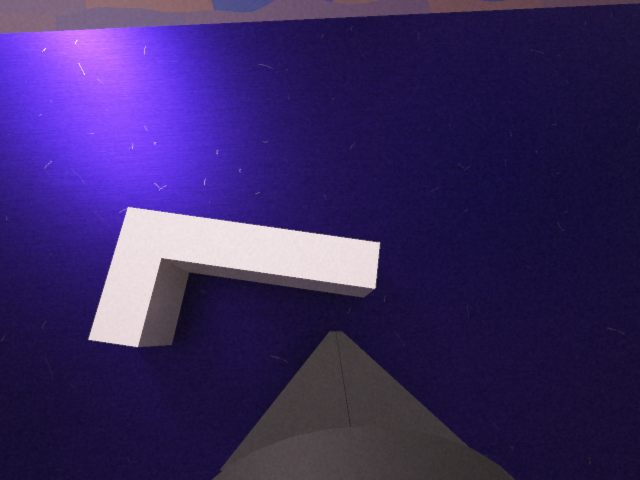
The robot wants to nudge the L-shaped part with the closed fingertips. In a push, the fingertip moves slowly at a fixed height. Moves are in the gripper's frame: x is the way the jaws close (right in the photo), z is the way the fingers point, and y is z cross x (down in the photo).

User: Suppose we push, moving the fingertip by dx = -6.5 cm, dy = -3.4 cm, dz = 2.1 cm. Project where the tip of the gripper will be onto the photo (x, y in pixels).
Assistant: (198, 260)

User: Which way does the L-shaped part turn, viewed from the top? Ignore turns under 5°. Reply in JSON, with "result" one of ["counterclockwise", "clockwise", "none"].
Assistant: {"result": "none"}
